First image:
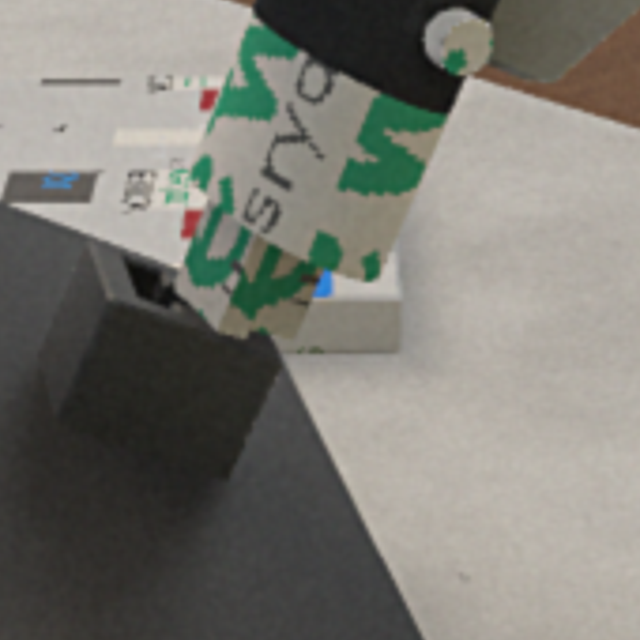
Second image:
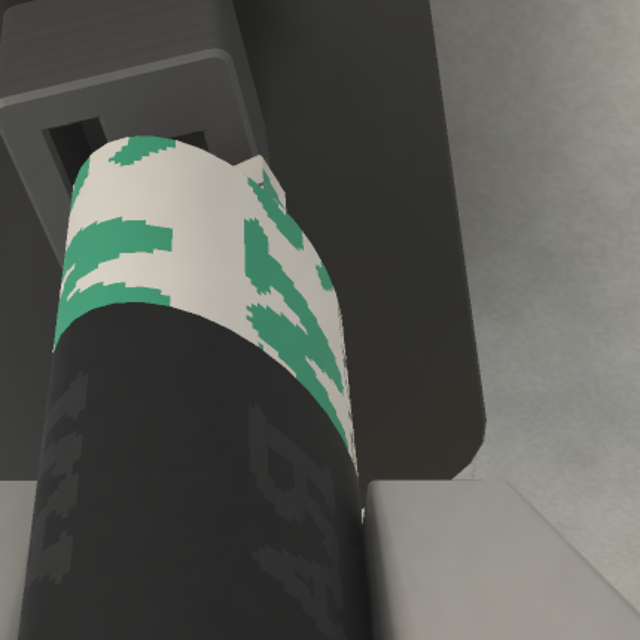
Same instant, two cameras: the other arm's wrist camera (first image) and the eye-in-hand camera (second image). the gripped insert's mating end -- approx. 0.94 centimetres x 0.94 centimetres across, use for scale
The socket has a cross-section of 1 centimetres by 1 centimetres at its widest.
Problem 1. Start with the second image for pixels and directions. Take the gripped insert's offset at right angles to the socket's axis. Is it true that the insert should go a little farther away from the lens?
No
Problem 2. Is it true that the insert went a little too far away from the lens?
Yes
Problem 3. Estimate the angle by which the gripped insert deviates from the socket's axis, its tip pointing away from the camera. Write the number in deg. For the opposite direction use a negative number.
+1
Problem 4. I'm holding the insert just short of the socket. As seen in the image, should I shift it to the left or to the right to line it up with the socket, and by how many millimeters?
To the left, 5.0 mm
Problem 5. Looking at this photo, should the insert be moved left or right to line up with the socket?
It should be moved left.
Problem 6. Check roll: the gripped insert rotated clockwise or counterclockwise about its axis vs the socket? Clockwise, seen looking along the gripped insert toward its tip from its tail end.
counterclockwise
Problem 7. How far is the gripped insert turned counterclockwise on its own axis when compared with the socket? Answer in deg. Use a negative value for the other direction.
+15
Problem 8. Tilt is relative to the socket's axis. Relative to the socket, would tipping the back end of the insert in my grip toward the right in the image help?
Yes
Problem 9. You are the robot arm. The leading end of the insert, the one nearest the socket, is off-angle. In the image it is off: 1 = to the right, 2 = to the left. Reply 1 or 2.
1
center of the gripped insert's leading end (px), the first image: [240, 321]
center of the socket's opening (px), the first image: [185, 296]
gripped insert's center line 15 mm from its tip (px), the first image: [308, 157]
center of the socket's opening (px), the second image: [140, 173]
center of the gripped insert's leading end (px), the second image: [213, 196]
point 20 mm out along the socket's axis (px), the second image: [142, 388]
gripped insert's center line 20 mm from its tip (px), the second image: [213, 406]
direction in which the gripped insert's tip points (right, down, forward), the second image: [0.00, -0.71, 0.70]
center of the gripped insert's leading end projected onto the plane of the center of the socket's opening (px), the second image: [213, 192]
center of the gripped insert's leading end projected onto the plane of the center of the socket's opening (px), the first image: [238, 326]
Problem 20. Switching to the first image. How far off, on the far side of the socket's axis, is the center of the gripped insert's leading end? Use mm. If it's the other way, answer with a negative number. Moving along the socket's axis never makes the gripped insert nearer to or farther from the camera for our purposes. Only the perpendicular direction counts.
-1.5
